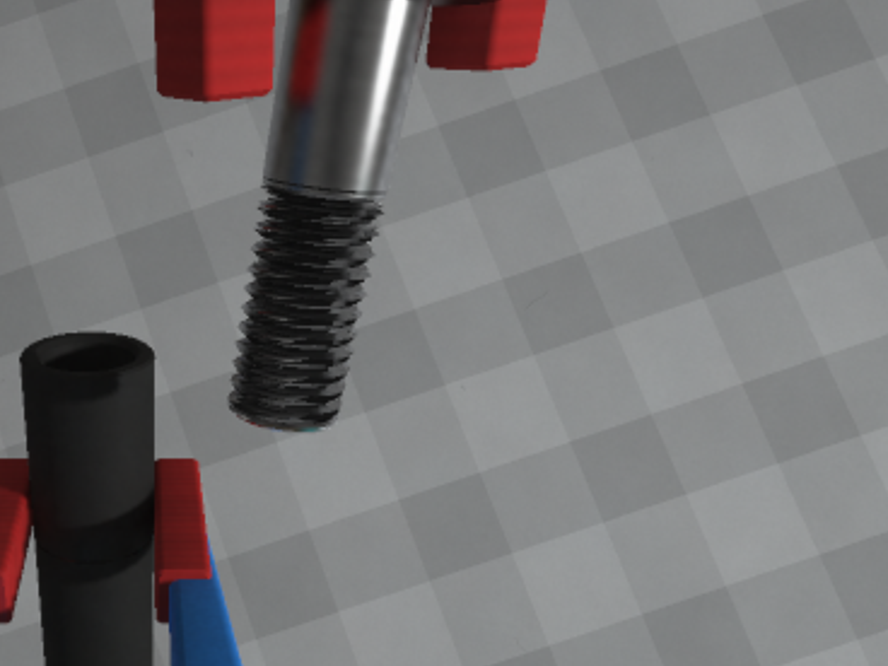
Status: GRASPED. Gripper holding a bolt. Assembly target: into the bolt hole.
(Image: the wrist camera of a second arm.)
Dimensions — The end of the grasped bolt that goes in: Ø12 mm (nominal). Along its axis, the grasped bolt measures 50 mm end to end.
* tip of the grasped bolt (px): [281, 413]
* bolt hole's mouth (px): [87, 352]
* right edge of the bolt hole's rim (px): [134, 352]
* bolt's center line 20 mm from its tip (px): [318, 214]
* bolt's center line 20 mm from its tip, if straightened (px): [299, 215]
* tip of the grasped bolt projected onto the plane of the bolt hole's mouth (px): [279, 435]
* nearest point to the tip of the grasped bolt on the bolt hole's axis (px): [86, 334]

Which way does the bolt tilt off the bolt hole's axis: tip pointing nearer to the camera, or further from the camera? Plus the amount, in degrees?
nearer, 3°

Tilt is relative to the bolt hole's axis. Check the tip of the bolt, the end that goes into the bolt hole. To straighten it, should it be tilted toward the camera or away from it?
Away from it

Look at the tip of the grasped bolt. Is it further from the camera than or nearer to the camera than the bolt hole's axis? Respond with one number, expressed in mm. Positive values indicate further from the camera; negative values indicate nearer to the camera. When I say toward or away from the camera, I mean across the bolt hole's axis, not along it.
-25

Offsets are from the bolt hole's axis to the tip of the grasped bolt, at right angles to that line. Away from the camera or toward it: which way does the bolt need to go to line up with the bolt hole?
away

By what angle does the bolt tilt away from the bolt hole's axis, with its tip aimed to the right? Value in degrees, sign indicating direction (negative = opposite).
-6

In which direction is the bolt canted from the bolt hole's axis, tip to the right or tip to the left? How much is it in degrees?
left, 6°
